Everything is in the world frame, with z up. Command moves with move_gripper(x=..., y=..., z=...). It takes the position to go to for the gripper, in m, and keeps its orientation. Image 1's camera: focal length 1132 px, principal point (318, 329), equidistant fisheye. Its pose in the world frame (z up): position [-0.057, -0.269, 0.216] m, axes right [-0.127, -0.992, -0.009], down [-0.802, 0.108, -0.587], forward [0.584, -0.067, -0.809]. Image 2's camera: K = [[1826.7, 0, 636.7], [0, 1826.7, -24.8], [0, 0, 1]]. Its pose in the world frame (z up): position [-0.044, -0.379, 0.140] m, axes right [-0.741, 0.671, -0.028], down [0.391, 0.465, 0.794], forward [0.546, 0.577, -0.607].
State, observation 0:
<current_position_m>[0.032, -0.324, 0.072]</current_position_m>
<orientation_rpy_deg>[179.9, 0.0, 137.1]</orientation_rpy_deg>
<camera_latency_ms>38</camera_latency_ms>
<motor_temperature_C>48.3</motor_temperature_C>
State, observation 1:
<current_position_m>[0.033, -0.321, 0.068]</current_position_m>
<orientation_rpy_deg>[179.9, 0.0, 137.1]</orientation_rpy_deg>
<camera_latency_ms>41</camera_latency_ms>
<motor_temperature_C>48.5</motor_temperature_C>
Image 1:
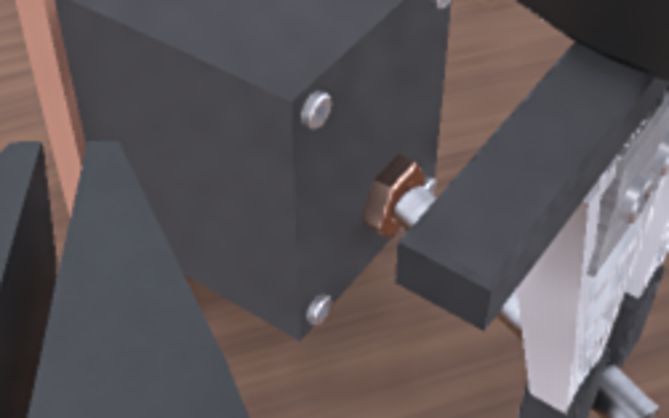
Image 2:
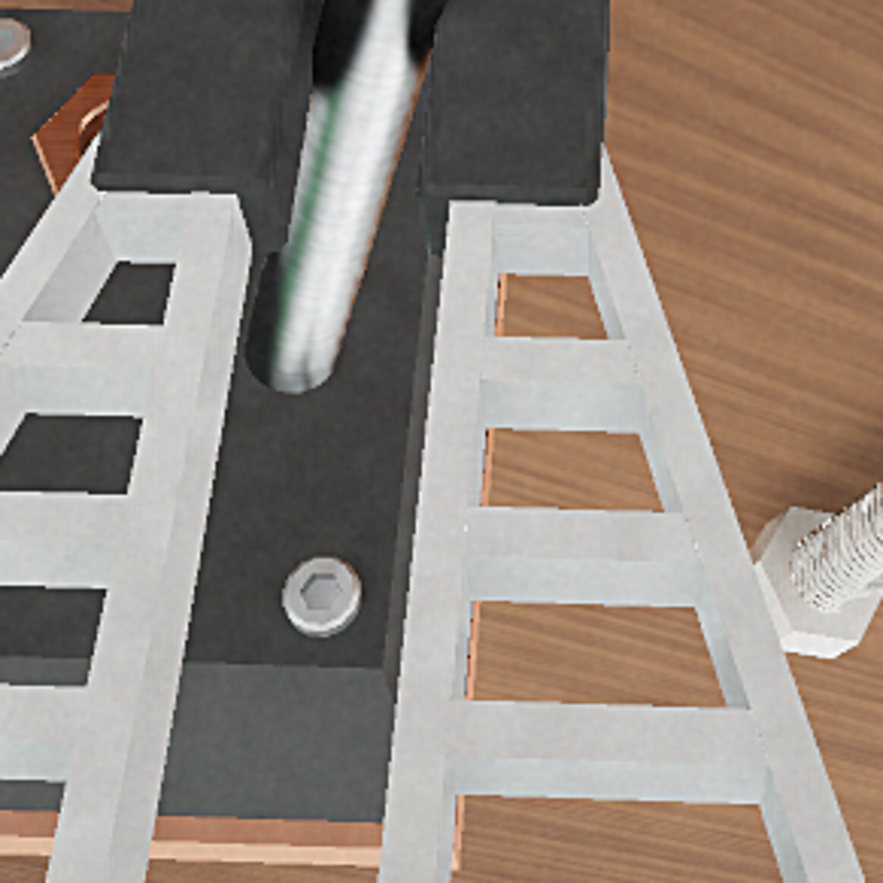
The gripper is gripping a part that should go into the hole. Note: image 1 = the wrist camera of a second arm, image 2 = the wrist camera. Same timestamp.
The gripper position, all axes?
[0.033, -0.321, 0.068]

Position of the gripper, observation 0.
[0.032, -0.324, 0.072]

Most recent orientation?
[179.9, 0.0, 137.1]

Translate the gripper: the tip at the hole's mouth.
move_gripper(x=0.059, y=-0.326, z=0.040)
